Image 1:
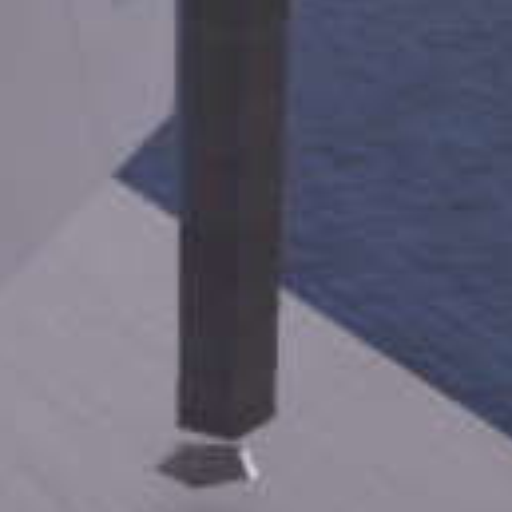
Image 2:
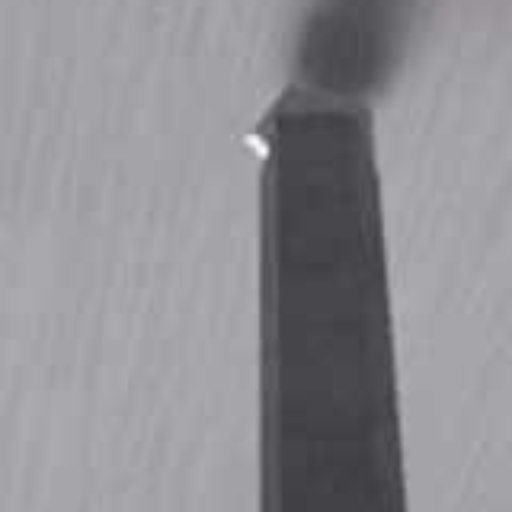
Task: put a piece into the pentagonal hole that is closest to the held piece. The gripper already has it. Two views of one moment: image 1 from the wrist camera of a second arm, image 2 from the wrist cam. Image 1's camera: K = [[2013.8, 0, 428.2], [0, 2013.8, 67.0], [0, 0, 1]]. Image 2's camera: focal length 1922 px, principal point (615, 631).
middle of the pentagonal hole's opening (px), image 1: (204, 463)
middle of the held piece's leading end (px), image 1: (223, 414)
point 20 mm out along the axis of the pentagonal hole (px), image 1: (219, 246)
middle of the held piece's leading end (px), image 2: (317, 158)
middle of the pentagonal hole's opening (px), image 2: (317, 141)
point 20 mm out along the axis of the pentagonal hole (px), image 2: (284, 317)
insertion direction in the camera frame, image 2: [0.01, -0.75, 0.66]
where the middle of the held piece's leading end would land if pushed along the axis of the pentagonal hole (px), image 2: (326, 112)
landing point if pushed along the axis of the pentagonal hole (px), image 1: (219, 475)
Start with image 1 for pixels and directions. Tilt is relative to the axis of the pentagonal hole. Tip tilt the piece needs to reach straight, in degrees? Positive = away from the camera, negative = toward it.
-8°
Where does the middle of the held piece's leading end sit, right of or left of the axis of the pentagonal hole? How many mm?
right, 1.3 mm
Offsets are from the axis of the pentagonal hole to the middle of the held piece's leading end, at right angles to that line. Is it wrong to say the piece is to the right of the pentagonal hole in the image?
No
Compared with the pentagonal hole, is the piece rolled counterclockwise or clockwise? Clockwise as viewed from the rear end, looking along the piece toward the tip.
counterclockwise
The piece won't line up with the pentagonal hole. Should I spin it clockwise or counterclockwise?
Spin it 18° clockwise.
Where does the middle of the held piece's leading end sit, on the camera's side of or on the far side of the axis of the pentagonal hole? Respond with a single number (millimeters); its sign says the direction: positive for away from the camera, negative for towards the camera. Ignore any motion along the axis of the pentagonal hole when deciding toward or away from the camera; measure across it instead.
-2.3
